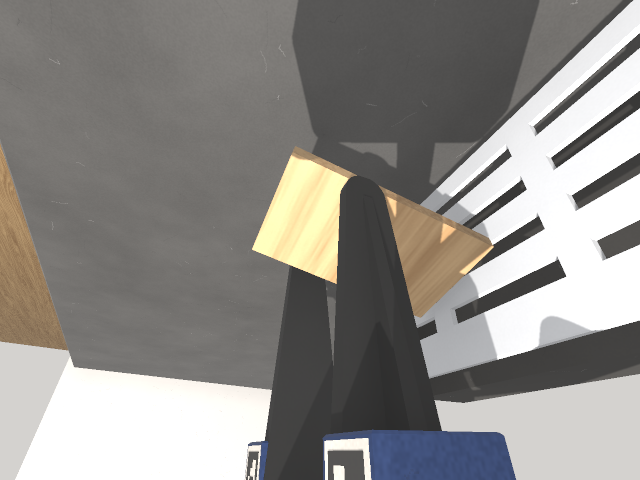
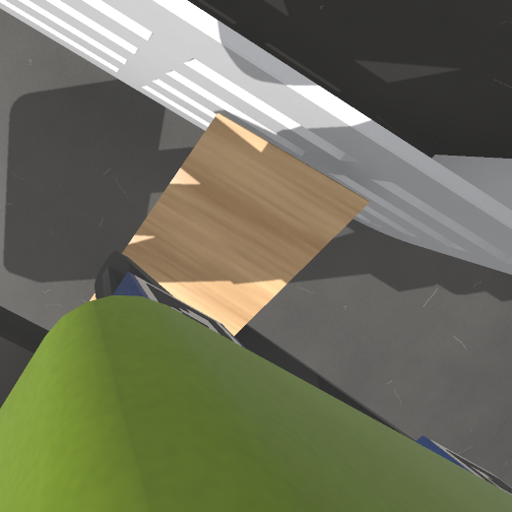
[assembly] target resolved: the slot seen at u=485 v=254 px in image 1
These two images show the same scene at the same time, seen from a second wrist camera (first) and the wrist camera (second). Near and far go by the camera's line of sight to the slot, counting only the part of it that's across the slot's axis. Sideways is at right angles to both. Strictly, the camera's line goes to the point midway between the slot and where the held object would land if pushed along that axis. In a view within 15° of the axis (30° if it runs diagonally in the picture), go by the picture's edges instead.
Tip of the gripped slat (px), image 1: (452, 281)
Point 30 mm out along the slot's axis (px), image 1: (414, 234)
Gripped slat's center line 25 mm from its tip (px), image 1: (395, 256)
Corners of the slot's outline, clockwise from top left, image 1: (442, 272), (537, 211), (544, 229), (445, 287)
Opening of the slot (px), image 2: (240, 115)
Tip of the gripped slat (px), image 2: (290, 154)
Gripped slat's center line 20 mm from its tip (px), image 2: (236, 220)
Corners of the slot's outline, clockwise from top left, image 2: (165, 73), (172, 69), (316, 158), (301, 156)
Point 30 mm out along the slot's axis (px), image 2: (172, 219)
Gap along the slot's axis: 3 mm
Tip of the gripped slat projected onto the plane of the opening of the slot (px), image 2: (297, 145)
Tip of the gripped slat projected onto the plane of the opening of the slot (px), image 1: (457, 282)
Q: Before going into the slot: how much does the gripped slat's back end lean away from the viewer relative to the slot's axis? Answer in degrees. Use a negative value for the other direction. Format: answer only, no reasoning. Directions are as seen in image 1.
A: 8
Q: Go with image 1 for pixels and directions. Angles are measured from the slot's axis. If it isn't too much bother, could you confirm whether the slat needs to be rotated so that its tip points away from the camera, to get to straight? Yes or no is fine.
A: Yes
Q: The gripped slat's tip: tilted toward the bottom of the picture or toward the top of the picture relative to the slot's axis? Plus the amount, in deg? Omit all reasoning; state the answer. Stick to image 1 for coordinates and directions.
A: Down, 9 degrees
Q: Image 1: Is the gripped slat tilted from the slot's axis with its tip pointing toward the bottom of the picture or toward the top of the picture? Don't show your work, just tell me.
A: Down
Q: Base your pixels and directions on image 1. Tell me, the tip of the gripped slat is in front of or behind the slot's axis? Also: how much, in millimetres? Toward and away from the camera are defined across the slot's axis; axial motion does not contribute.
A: Behind, 9 mm
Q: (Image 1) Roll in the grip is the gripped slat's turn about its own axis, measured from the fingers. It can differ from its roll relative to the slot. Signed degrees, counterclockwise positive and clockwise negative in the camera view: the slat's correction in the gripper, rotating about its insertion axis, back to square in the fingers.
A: -16°
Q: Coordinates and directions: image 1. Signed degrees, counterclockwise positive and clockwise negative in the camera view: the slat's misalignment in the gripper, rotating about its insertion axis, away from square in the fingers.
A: 16°
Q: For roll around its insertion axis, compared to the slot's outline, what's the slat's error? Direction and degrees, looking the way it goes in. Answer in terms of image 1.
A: Counterclockwise 16°
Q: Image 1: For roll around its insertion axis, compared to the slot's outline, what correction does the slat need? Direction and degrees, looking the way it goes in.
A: Clockwise 16°
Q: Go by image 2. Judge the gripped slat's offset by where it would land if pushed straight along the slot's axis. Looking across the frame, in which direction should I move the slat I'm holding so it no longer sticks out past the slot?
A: To the left.
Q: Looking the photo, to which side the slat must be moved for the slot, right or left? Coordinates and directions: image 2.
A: Left
